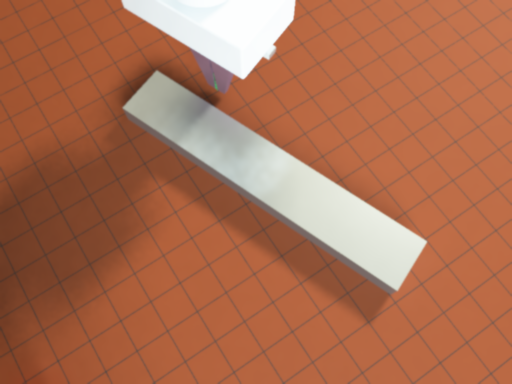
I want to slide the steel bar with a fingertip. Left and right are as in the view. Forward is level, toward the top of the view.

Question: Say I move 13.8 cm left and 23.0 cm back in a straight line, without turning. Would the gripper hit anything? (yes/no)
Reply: yes
